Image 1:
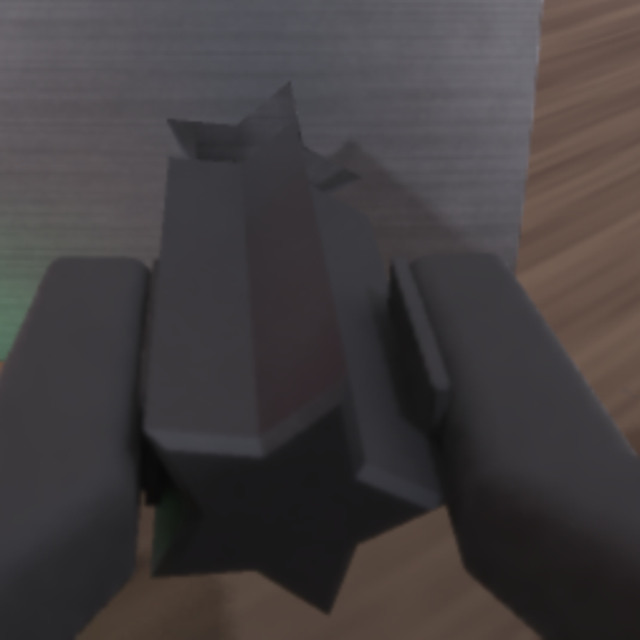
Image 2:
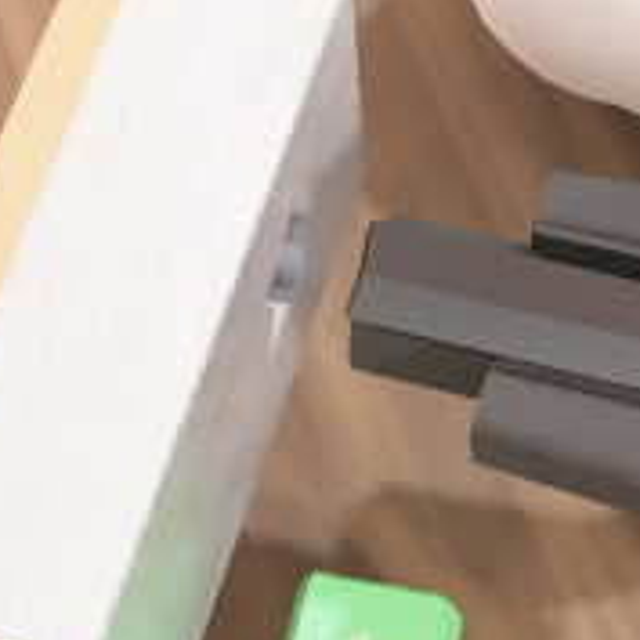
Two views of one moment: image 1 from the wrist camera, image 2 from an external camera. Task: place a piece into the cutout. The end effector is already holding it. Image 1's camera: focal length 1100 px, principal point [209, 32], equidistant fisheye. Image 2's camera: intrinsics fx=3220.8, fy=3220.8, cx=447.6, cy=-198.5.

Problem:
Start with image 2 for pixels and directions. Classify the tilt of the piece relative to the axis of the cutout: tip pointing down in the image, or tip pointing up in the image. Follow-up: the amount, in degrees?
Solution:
0°
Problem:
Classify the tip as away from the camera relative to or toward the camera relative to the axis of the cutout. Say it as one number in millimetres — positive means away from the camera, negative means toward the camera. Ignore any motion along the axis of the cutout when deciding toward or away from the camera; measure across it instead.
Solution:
-0.3
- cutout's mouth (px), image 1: [254, 178]
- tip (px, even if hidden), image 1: [258, 213]
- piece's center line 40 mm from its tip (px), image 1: [286, 512]
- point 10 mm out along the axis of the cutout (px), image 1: [258, 223]
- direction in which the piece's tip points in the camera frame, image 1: [0.00, -0.27, 0.96]
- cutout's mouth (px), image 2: [289, 267]
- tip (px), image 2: [363, 283]
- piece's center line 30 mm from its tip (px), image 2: [624, 345]
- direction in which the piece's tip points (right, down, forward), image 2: [-0.96, -0.20, 0.18]
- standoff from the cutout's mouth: 8.6 mm
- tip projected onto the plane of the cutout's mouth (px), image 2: [289, 265]
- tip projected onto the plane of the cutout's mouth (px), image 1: [254, 175]
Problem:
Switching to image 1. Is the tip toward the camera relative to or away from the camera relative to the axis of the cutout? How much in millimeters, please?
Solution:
toward, 0.3 mm
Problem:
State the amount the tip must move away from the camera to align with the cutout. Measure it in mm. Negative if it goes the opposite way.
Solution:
+0.3
